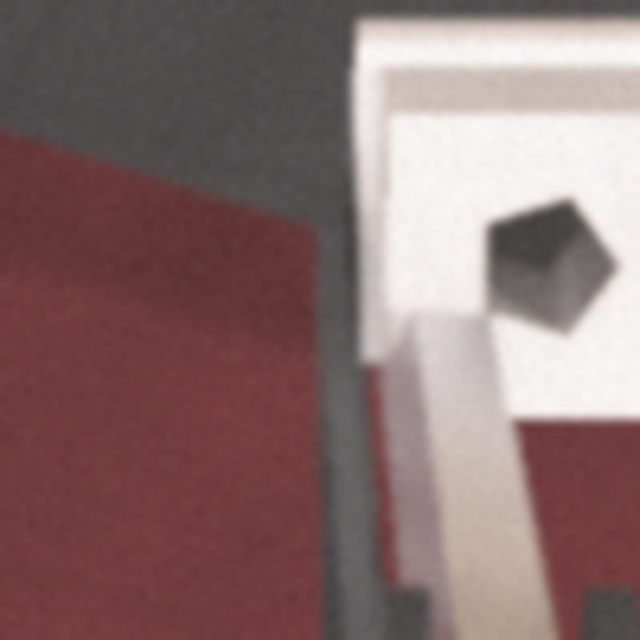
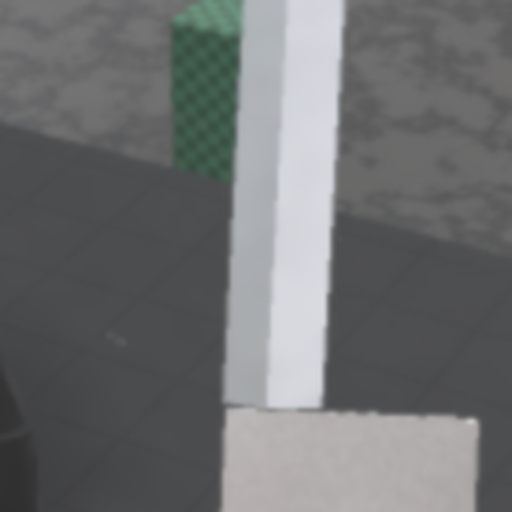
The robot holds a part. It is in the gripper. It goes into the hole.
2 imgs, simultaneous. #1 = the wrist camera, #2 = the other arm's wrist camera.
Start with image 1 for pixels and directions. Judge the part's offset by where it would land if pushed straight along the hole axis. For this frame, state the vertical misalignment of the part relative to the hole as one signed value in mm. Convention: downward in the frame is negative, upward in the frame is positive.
-6 mm

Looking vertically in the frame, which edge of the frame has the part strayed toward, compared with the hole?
The bottom edge

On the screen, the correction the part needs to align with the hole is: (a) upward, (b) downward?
(a) upward

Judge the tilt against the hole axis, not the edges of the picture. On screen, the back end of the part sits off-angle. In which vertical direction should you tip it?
Up

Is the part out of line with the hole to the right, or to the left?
left

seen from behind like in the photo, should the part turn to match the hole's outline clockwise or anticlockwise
anticlockwise
